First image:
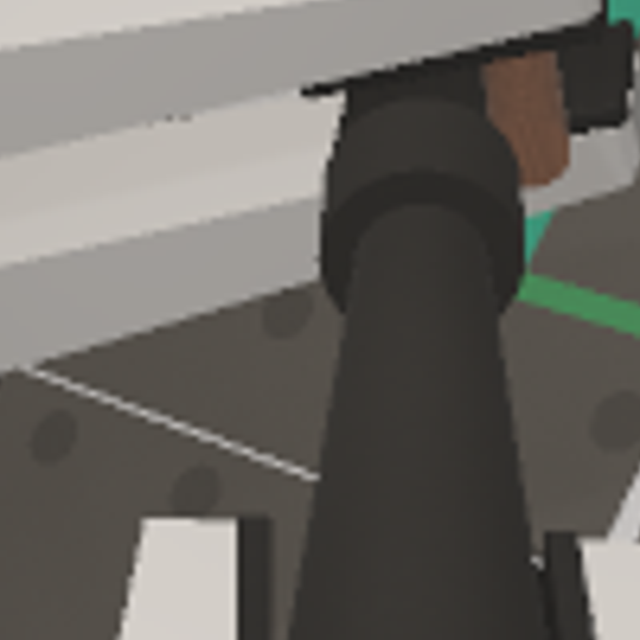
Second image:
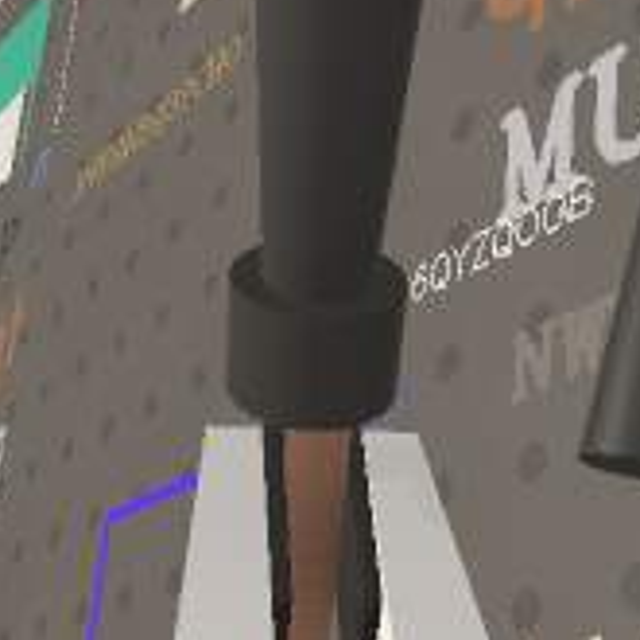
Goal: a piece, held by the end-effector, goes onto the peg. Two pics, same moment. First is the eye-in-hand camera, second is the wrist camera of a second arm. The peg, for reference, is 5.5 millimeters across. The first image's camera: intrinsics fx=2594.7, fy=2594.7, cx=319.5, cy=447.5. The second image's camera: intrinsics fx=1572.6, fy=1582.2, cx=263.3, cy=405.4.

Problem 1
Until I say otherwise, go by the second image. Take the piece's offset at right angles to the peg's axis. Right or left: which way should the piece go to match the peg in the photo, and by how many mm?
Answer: Right, 1.0 mm

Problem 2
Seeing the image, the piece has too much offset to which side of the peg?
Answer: The left

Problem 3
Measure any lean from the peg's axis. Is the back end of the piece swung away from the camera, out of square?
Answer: No

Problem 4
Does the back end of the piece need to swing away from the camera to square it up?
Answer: Yes

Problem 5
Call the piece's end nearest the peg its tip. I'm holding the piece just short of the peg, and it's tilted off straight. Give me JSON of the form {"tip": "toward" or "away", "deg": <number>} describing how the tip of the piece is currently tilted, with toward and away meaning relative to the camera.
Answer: {"tip": "away", "deg": 2.3}

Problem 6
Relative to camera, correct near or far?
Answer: Far

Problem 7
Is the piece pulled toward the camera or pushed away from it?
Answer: pulled
